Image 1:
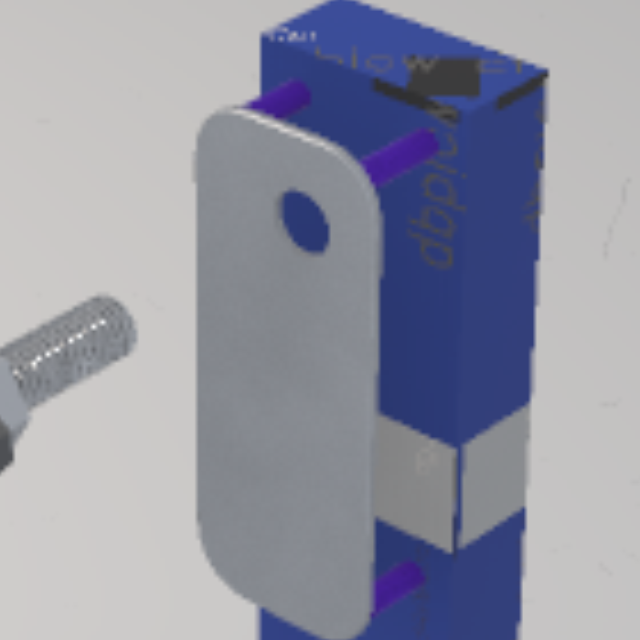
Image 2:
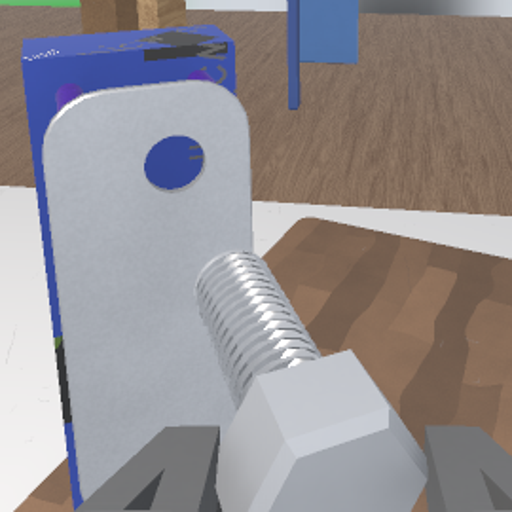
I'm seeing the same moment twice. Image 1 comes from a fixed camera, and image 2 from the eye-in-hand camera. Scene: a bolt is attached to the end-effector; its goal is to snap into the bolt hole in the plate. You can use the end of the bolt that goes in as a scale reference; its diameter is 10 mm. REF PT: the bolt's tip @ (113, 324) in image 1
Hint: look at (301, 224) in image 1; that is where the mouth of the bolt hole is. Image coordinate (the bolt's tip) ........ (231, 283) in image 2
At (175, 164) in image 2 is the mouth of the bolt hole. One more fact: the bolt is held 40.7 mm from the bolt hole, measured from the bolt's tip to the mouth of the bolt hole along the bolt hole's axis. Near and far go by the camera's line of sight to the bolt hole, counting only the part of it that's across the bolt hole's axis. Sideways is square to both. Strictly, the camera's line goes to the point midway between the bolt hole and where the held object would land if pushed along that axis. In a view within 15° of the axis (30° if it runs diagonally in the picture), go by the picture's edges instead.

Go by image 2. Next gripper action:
It's lined up and straight, so guide it straight in.
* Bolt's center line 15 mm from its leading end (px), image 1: (41, 364)
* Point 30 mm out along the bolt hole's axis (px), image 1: (166, 298)
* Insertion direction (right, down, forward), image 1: [0.75, -0.37, 0.54]
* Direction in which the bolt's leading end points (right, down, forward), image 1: [0.75, -0.38, 0.54]
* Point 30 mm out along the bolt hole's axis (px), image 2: (214, 243)
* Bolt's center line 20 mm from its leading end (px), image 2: (283, 389)
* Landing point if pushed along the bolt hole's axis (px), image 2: (173, 163)
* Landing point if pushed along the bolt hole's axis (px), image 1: (299, 222)
